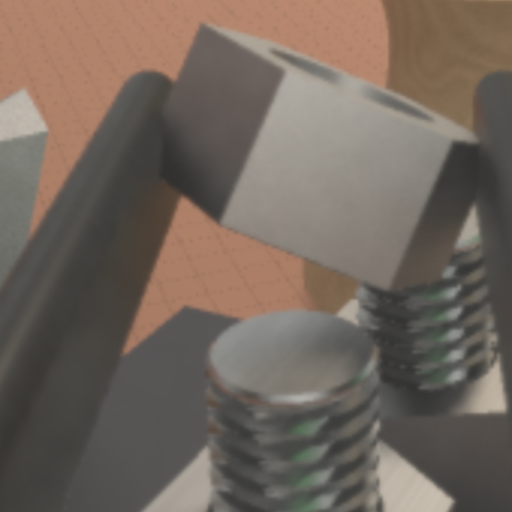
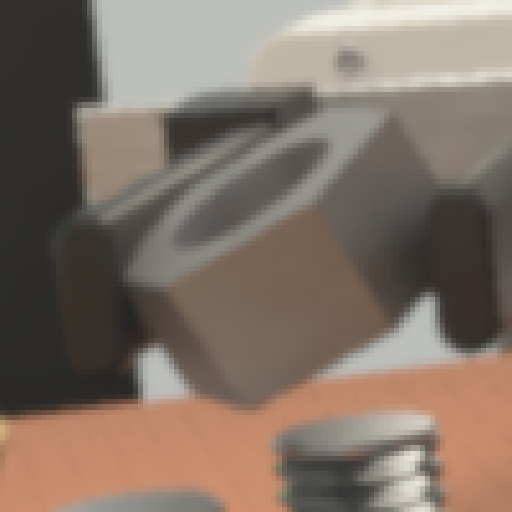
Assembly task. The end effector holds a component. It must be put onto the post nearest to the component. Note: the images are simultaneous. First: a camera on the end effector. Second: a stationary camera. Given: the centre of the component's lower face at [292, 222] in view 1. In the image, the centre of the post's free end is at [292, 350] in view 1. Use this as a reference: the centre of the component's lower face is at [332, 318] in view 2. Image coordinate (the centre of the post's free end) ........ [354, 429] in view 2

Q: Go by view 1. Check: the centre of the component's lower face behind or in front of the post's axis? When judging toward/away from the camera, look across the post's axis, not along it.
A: Behind

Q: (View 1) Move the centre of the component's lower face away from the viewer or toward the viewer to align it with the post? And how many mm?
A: 5.2 mm toward

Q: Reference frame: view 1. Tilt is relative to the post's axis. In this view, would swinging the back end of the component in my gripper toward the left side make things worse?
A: No

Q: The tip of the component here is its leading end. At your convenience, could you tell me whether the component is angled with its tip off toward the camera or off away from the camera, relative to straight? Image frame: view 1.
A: Toward

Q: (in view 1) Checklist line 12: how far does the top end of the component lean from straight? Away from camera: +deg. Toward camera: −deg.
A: 13.3°

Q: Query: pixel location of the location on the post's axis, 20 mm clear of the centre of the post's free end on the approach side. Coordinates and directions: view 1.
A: [289, 213]

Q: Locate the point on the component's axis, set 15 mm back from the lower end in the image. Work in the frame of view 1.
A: [336, 121]

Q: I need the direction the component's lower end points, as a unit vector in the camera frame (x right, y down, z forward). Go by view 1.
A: [-0.40, 0.92, -0.03]

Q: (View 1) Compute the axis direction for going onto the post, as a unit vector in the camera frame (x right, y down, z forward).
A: [0.00, 0.97, 0.23]

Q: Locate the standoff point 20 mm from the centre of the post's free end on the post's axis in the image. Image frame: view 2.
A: [338, 283]

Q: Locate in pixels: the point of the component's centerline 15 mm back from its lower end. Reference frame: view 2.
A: [271, 227]

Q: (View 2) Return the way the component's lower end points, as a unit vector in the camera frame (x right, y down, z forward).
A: [0.52, 0.77, 0.38]

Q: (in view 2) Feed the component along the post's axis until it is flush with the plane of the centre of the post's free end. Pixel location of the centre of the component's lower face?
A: [346, 437]

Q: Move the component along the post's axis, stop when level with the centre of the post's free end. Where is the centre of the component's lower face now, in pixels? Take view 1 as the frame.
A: [294, 330]

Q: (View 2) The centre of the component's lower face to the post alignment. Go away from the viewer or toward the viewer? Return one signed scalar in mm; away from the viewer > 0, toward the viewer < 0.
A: +5.1

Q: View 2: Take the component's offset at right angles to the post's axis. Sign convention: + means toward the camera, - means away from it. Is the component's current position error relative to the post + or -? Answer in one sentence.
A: The error is +.
